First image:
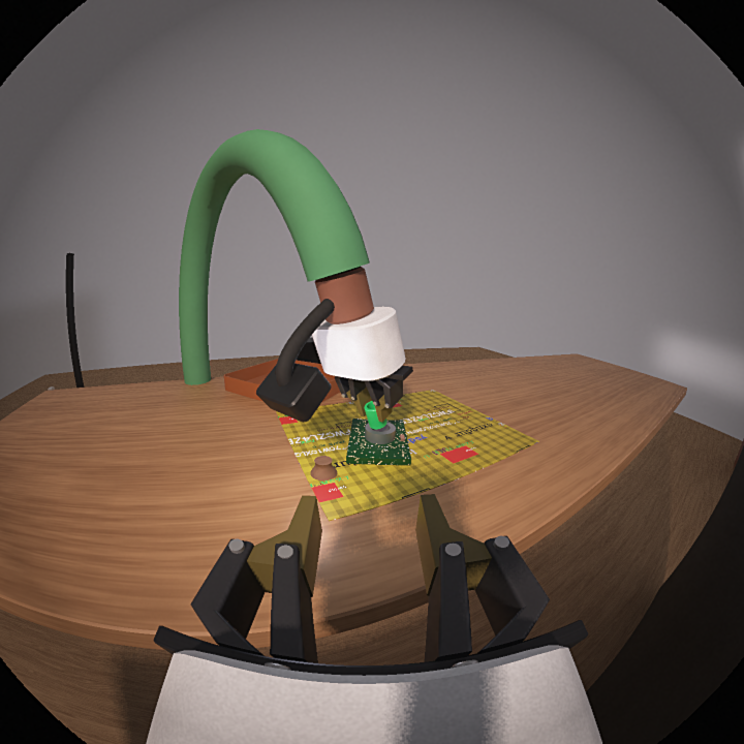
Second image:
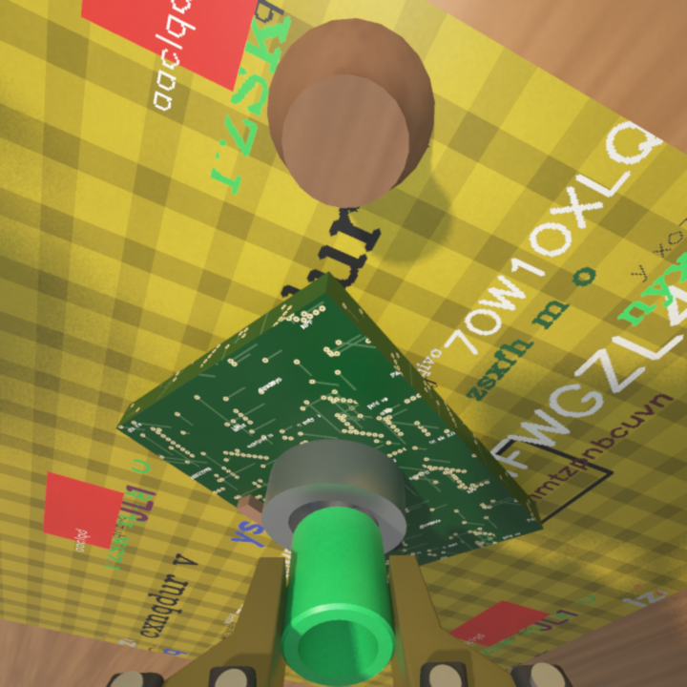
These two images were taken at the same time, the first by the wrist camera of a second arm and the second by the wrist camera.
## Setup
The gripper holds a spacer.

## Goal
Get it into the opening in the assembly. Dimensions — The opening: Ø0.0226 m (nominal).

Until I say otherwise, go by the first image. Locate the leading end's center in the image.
(378, 423)

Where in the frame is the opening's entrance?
(380, 427)

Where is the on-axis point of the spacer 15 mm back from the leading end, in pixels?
(375, 413)

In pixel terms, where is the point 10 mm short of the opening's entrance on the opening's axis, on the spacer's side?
(380, 419)

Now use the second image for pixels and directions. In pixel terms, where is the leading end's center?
(337, 543)

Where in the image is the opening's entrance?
(333, 526)

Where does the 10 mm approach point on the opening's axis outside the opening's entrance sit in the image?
(330, 566)

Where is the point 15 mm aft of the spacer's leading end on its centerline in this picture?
(337, 598)

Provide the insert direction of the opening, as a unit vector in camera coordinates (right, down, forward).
[0.06, -0.62, 0.78]

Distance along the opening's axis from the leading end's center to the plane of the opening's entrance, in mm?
5.9 mm

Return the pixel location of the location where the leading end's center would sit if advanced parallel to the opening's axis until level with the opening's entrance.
(339, 520)

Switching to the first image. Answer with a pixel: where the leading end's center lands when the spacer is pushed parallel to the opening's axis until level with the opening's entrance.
(378, 427)

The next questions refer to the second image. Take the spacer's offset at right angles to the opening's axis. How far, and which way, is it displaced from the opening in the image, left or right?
1.2 mm right

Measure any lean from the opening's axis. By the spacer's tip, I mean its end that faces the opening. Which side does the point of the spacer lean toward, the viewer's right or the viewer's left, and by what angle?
The viewer's left, 3°

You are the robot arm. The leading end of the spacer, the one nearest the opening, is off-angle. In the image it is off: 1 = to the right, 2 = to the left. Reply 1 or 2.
2

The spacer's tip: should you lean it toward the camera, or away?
toward

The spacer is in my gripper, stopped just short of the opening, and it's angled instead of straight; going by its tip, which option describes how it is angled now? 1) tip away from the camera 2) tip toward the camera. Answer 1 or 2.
1

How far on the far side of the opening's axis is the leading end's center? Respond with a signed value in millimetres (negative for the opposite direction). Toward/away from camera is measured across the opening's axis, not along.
-2.9

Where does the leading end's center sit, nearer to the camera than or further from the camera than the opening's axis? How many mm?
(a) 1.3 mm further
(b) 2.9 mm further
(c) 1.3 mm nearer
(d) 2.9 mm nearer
d

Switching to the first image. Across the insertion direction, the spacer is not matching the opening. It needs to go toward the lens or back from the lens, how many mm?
Back from the lens, 1.5 mm.

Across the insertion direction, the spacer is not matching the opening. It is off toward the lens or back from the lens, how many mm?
Toward the lens, 1.5 mm.
